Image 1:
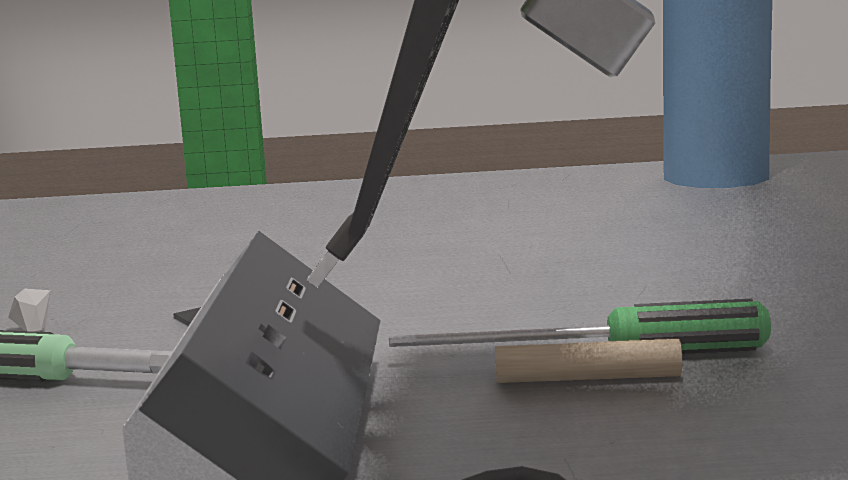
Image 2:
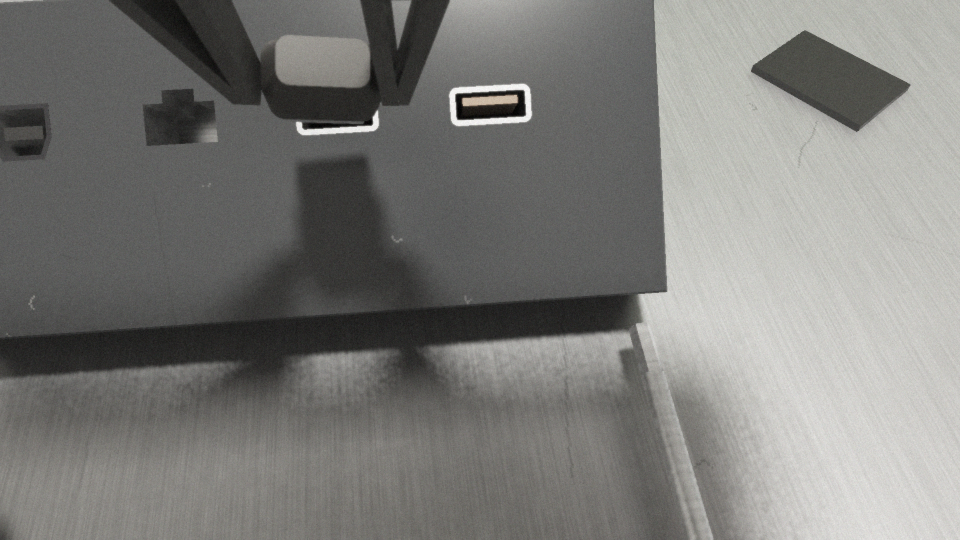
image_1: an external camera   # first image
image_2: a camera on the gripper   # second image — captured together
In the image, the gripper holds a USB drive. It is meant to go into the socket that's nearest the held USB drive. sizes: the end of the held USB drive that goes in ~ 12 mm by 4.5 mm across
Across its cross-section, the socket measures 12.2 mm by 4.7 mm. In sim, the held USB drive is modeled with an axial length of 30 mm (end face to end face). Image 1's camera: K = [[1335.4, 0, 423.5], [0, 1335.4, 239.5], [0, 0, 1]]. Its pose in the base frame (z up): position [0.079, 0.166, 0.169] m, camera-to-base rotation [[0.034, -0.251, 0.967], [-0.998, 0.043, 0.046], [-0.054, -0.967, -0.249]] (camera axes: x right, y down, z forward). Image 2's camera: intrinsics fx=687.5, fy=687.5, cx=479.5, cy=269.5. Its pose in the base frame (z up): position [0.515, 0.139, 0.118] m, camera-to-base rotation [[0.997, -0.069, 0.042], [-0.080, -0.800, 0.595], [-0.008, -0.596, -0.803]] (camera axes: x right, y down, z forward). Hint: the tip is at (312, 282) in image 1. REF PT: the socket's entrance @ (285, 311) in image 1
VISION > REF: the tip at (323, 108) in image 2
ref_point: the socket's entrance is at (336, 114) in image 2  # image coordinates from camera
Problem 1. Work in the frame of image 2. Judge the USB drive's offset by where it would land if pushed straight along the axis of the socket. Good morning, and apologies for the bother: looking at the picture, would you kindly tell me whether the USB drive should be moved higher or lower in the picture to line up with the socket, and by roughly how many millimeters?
Higher, by 1 mm

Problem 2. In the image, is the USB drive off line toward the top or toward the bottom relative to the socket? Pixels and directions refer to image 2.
Toward the bottom

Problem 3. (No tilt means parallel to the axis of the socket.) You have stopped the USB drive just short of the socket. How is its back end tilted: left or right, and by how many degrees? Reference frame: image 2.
Right, 10°

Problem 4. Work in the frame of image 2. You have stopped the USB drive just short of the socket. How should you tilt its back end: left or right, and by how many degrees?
Left, 10°

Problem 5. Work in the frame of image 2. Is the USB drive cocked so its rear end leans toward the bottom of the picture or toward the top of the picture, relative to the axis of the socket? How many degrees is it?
up, 1 degree

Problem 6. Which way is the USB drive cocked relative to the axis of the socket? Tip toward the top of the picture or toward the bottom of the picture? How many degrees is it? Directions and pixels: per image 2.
down, 1 degree

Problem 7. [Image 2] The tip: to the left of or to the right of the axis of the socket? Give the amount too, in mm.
0 mm

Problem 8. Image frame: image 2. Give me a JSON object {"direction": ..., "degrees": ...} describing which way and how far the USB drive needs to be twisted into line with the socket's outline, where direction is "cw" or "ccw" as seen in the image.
{"direction": "ccw", "degrees": 4}
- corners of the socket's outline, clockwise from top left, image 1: (282, 301), (294, 309), (289, 321), (277, 312)
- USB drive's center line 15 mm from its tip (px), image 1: (340, 246)
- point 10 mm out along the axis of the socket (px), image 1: (303, 288)
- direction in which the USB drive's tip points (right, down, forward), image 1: [-0.60, 0.80, 0.05]
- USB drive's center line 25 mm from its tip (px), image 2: (323, 71)
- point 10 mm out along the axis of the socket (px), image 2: (326, 103)
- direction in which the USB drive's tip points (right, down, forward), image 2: [-0.22, -0.05, 0.97]
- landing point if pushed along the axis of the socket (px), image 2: (337, 121)
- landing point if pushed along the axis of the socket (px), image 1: (288, 313)

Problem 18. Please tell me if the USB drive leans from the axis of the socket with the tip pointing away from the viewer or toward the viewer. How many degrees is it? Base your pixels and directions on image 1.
toward, 10 degrees
